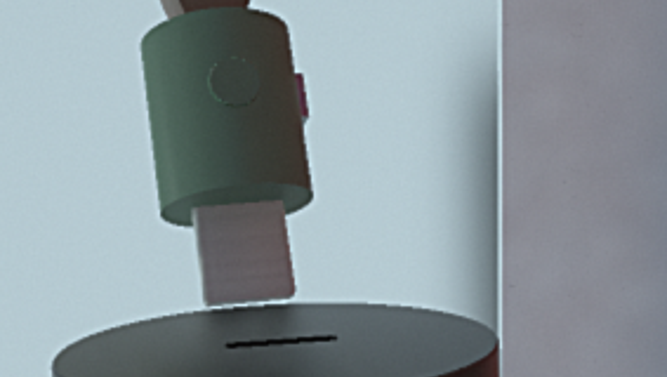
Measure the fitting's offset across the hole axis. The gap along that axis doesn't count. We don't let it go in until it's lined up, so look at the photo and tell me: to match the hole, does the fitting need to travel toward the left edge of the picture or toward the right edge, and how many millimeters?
Toward the right edge, 3.9 mm
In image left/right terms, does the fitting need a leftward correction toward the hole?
No
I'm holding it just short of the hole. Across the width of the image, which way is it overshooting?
To the left.
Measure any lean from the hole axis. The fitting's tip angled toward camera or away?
toward
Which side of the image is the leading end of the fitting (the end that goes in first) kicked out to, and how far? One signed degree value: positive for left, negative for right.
-5°
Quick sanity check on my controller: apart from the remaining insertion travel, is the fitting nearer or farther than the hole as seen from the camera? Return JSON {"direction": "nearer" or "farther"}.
{"direction": "farther"}
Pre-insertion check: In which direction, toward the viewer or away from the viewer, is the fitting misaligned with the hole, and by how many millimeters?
Away from the viewer, 26.0 mm
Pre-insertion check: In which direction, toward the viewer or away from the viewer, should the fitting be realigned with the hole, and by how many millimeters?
Toward the viewer, 26.0 mm
